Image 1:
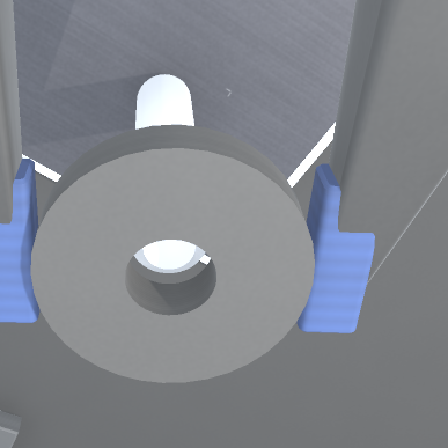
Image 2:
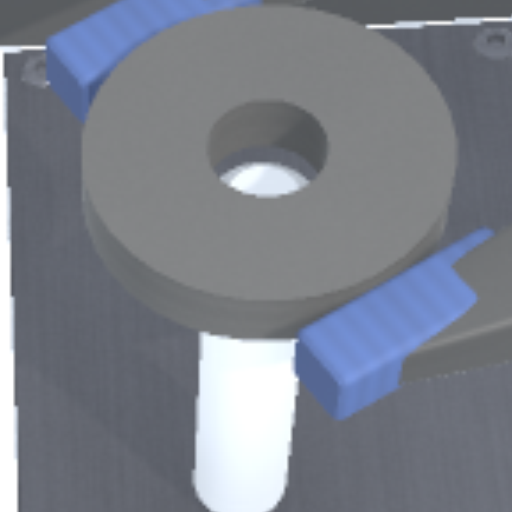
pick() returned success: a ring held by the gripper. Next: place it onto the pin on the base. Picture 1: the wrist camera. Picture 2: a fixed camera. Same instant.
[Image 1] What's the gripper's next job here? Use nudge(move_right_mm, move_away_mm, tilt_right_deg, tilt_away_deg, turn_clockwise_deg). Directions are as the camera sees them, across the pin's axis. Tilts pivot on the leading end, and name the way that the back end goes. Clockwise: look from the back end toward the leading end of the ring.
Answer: nudge(0.0, 0.0, 0, 0, 0)
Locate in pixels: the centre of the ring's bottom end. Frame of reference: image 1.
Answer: (169, 248)
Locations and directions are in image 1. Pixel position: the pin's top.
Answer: (169, 247)
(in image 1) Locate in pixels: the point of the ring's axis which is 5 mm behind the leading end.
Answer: (170, 268)
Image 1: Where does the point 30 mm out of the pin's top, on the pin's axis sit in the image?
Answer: (174, 394)
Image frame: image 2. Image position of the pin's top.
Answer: (263, 194)
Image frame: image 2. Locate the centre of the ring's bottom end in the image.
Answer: (263, 192)
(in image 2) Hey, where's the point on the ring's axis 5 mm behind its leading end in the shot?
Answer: (266, 162)
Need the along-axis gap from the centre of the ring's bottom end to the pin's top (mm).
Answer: 0.3
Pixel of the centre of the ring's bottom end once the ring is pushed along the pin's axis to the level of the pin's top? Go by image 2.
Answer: (263, 194)
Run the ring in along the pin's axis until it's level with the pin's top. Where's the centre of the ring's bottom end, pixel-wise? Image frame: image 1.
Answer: (169, 247)
